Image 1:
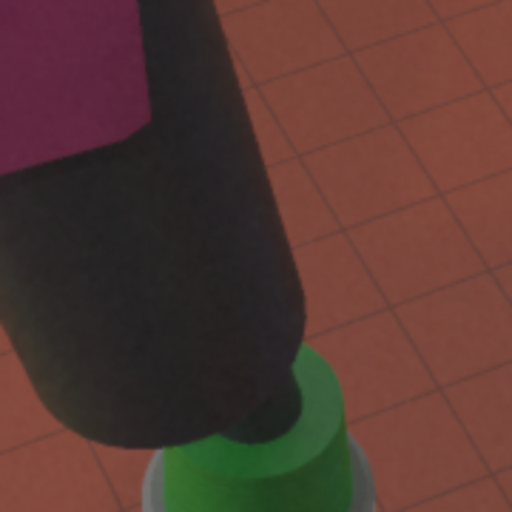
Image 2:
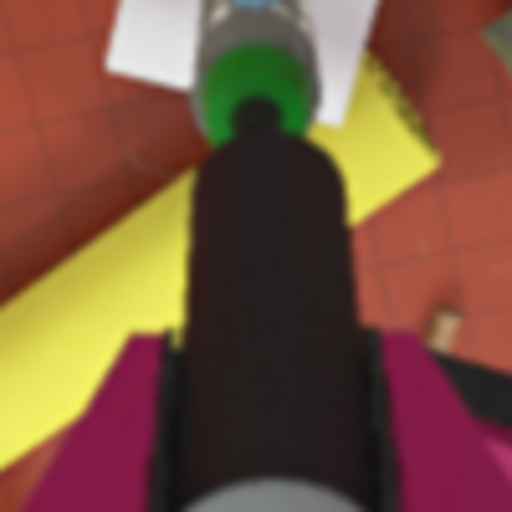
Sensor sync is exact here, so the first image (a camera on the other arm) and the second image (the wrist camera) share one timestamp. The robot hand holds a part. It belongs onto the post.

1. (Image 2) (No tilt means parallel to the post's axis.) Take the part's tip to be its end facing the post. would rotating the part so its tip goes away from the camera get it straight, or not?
yes

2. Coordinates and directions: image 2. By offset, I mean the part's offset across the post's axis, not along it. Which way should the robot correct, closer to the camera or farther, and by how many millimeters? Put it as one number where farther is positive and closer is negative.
-5.0 mm

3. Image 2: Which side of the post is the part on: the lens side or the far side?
the far side

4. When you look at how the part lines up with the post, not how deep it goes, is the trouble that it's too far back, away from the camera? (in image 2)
Yes

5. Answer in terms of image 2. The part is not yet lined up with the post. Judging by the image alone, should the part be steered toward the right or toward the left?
Toward the left

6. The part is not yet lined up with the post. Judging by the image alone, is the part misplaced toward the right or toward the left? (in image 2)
Toward the right

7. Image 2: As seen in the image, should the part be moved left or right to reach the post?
Left
